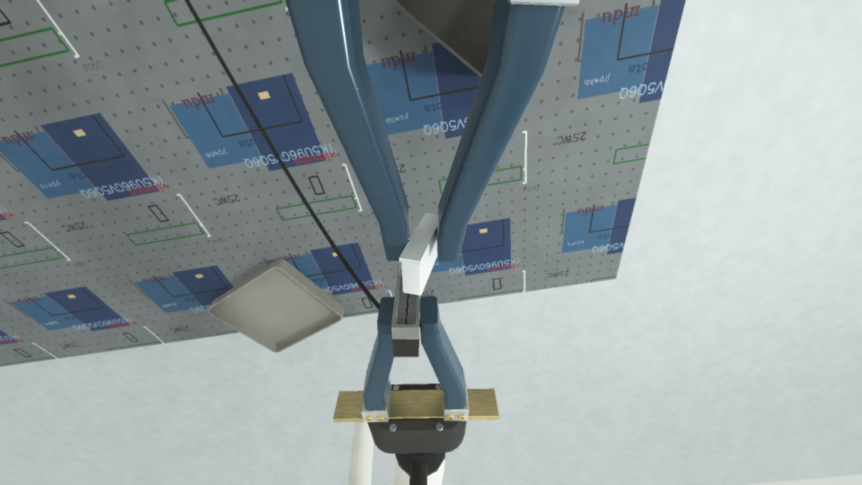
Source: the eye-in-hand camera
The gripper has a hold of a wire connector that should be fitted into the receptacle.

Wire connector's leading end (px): (423, 267)
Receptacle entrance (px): (407, 291)
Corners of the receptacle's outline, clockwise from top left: (401, 264), (417, 264), (415, 324), (395, 324)
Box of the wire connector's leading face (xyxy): [402, 245, 440, 296]
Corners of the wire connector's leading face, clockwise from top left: (425, 245), (440, 247), (421, 296), (402, 292)
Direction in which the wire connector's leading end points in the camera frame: [-0.01, 0.84, 0.55]
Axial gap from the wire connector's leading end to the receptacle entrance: 11.1 mm
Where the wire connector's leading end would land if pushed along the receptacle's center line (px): (423, 283)
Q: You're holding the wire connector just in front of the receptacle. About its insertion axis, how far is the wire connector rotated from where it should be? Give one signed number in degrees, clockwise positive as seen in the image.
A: +15°
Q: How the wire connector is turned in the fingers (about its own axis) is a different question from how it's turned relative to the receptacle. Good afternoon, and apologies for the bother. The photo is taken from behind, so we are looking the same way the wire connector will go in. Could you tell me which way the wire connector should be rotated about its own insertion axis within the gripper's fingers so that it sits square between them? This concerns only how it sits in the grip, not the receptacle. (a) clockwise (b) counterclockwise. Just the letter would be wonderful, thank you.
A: b
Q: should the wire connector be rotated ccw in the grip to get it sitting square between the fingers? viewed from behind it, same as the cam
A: yes
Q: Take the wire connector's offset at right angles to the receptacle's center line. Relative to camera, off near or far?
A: Far
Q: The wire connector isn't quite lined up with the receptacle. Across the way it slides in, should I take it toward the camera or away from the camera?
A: toward
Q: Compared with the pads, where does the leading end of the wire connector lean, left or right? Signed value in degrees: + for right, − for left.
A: 1
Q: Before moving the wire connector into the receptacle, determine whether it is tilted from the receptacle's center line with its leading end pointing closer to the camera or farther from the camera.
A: Closer
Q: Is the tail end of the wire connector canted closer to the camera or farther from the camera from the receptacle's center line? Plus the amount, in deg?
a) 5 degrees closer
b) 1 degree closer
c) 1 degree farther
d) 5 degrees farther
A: d
